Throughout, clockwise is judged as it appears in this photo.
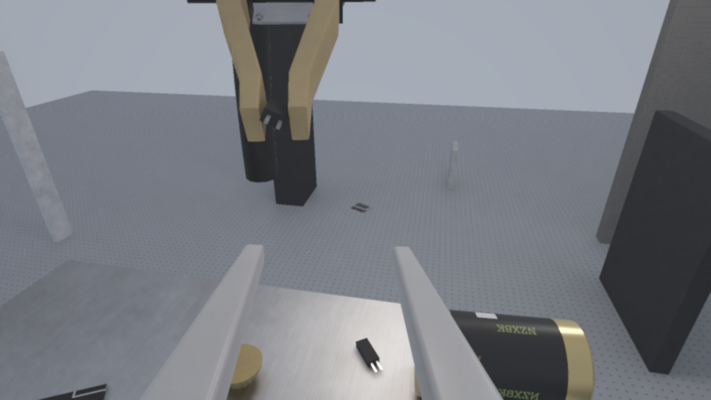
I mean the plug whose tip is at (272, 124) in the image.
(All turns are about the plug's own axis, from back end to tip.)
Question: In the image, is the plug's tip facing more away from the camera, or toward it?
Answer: Toward
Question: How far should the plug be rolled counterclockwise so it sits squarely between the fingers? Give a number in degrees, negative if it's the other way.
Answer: 27.6
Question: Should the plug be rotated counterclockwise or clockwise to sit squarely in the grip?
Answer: Counterclockwise
